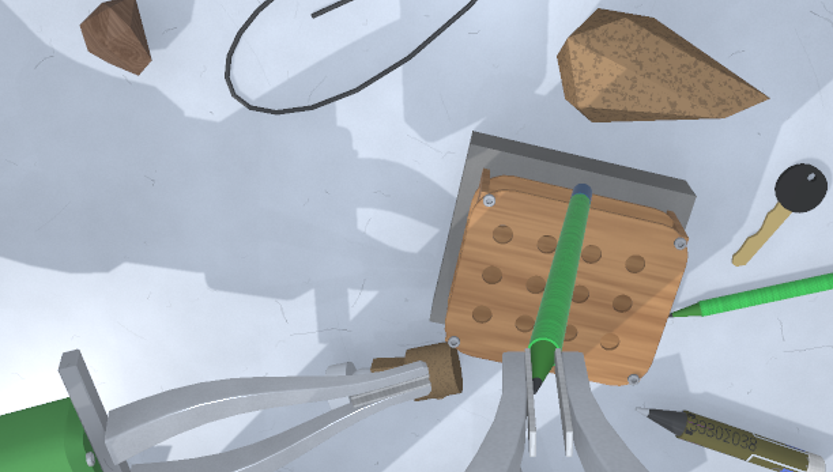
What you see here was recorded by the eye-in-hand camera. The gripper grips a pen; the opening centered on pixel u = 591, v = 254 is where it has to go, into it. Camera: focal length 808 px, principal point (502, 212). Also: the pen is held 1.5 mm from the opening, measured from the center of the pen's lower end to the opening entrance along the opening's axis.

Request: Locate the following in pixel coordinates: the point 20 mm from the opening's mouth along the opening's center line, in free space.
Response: (597, 276)

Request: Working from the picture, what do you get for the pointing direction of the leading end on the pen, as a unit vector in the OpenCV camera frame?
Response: [0.16, -0.29, 0.94]

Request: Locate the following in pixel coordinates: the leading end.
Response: (582, 192)

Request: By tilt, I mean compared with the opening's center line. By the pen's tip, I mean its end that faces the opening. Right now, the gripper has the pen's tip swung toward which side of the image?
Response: Right

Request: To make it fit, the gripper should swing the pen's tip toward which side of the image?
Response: Left

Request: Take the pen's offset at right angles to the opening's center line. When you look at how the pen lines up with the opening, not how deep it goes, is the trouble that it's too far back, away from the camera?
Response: No

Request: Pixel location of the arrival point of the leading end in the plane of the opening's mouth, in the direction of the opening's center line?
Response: (582, 190)

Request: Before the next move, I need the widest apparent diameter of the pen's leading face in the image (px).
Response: 15 px

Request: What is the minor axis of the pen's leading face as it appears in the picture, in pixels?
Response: 14 px

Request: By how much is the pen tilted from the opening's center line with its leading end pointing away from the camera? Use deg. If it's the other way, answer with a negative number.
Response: +6

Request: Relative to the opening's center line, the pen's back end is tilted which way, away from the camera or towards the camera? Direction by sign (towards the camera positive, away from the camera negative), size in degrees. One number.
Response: +6

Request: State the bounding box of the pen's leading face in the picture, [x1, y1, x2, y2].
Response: [575, 185, 589, 199]
